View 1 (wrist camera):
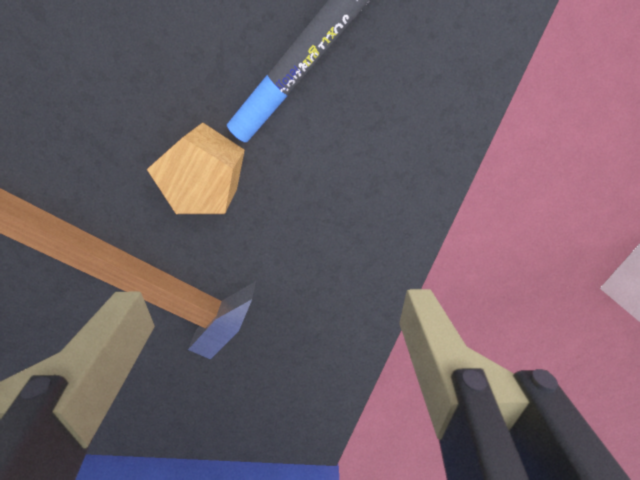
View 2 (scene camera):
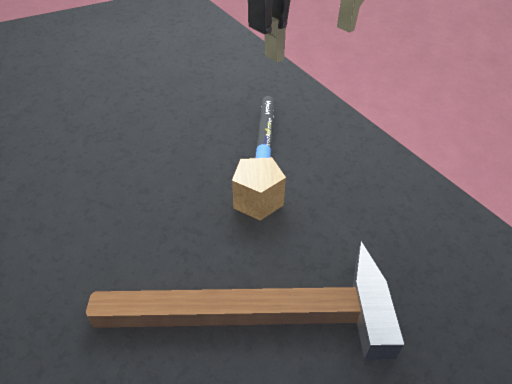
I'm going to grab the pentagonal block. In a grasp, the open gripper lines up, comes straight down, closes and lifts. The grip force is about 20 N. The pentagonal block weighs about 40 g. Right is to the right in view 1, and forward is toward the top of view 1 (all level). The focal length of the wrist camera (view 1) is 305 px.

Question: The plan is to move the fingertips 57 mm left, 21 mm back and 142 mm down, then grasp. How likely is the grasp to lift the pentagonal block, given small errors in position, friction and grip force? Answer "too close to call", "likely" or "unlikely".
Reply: too close to call
